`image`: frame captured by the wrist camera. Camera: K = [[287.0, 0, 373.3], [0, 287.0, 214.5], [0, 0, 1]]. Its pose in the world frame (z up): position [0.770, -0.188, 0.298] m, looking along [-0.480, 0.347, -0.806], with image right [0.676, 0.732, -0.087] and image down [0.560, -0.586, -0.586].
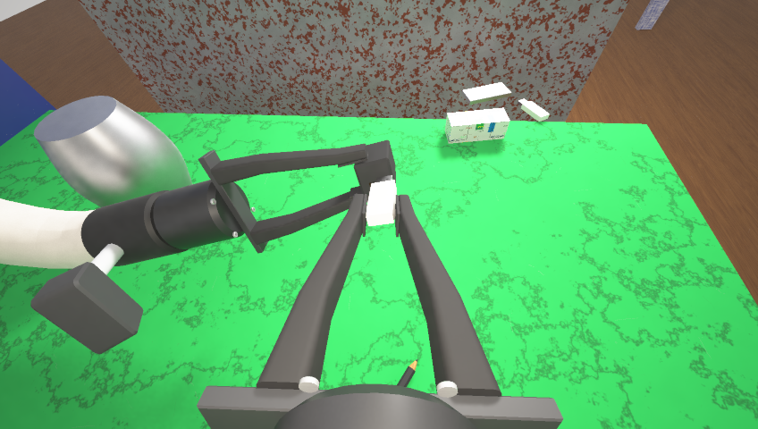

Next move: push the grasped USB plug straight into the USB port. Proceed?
Not yet. Tilt the grasped USB plug's rear end 2° closer to the camera, pivoting on its tip. Roll it 3° counterclockwise, as seen from its rear end. Move the grasped USB plug 6 mm left and 6 mm farther from the camera. Then push it straight in.
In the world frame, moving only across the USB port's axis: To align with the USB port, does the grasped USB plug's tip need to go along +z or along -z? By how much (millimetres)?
-z, 5 mm
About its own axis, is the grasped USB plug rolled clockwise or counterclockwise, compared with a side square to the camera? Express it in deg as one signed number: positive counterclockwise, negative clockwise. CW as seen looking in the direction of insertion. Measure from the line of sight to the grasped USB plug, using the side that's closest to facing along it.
18
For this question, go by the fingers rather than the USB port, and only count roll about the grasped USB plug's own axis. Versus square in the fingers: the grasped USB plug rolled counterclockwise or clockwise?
counterclockwise
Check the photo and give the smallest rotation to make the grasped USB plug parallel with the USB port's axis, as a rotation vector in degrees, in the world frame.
[-2, -1, 2]
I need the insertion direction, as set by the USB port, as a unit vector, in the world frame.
[-0.67, 0.65, -0.36]
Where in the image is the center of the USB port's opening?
[377, 183]
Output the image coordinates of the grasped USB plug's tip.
[384, 178]
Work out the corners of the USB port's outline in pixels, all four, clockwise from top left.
[368, 182], [383, 179], [385, 184], [370, 188]
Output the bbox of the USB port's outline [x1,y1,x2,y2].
[368, 179, 385, 188]
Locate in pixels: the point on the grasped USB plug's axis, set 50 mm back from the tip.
[380, 216]
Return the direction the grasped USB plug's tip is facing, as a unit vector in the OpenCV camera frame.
[0.09, -0.57, 0.81]
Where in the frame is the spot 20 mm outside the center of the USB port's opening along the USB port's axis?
[375, 196]
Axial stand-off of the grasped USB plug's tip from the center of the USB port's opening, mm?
2 mm
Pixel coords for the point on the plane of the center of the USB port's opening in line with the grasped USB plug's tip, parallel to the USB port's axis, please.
[384, 177]
